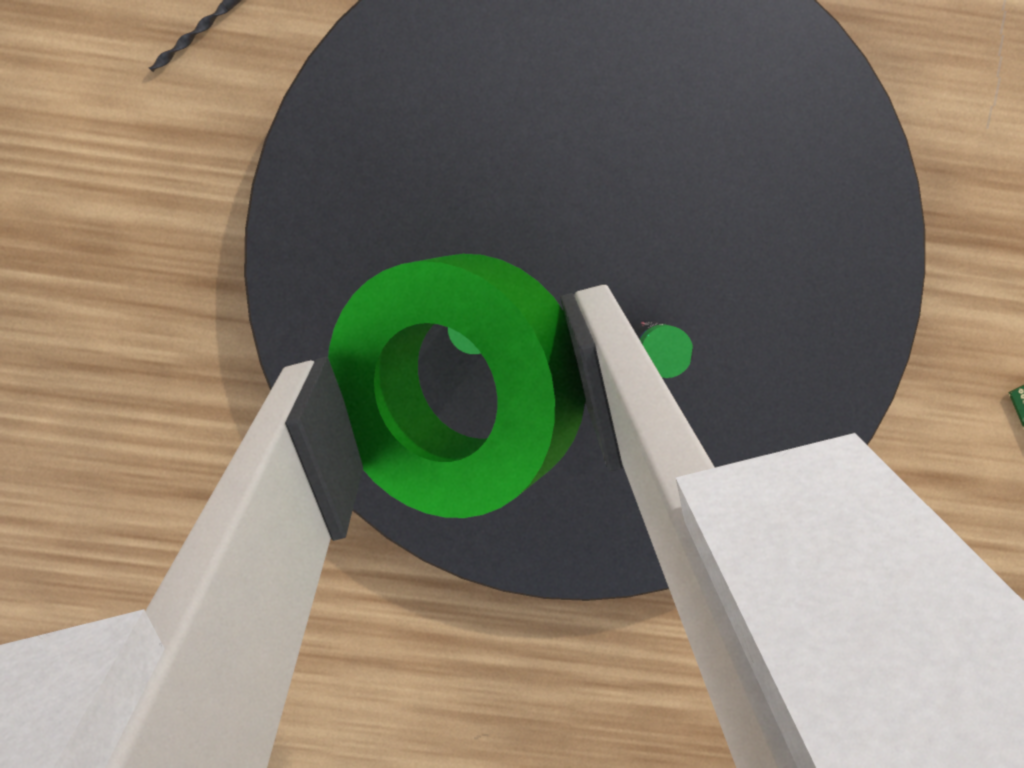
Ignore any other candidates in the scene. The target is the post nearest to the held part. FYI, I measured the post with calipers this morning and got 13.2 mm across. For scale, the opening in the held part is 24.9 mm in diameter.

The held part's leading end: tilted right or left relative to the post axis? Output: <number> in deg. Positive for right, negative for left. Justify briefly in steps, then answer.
Leading end at (473, 375)
10 mm back along its center line: (447, 387)
If it were straight, that would be at (472, 381)
The difference has a component of 25.4 px left
At about 5.62 px/mm, that's 25.4 / 5.62 = 4.5 mm
Its rear end leans asin(4.5 / 10) = 27° that way, so its leading end points right
Final answer: +27

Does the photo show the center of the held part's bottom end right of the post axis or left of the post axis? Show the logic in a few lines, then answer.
Leading end at (473, 375), post at (474, 328)
Gap along the axis ≈ 51.6 mm
Pushed straight on, it lands at (479, 351)
Its miss has a component of 4.9 px right
Scale that way ≈ 3.98 px/mm
Offset = 4.9 / 3.98 = 1.2 mm
Final answer: Right

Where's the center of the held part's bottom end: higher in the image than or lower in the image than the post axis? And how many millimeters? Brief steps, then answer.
Leading end at (473, 375), post at (474, 328)
Gap along the axis ≈ 51.6 mm
Pushed straight on, it lands at (479, 351)
Its miss has a component of 23.4 px down in the image
Scale that way ≈ 3.98 px/mm
Offset = 23.4 / 3.98 = 5.9 mm
Final answer: 5.9 mm lower

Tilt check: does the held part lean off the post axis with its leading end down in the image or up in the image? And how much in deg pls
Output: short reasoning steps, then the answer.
Leading end at (473, 375)
10 mm back along its center line: (447, 387)
If it were straight, that would be at (472, 381)
The difference has a component of 6.4 px down in the image
At about 5.56 px/mm, that's 6.4 / 5.56 = 1.2 mm
Its rear end leans asin(1.2 / 10) = 7° that way, so its leading end points up in the image
Final answer: 7 deg up
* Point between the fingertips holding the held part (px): (459, 380)
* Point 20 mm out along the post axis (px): (471, 333)
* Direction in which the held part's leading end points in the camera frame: [0.43, -0.23, 0.87]
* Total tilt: 28 deg
